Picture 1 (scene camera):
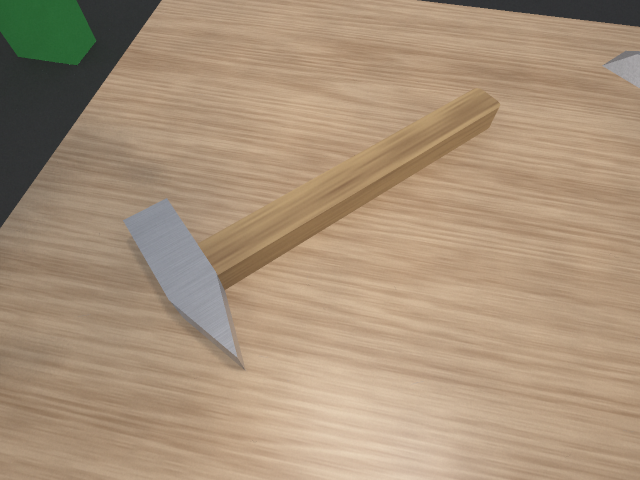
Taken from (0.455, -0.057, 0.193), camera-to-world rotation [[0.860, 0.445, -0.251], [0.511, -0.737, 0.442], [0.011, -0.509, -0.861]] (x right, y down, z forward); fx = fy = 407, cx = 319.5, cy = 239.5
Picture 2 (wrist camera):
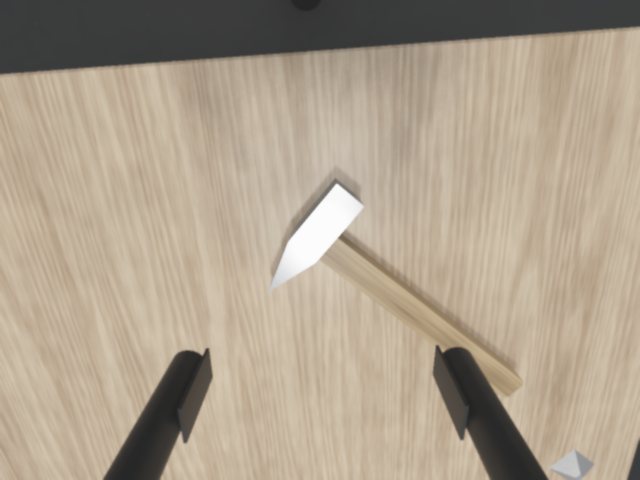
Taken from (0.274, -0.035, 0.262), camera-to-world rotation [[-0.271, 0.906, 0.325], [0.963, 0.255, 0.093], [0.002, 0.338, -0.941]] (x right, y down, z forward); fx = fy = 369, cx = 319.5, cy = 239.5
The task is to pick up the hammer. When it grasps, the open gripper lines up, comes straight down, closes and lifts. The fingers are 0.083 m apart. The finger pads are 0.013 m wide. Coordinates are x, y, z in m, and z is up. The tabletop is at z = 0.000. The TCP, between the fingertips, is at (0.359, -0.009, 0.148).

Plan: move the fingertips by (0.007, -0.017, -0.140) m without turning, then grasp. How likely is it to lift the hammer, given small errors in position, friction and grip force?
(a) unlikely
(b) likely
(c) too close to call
c
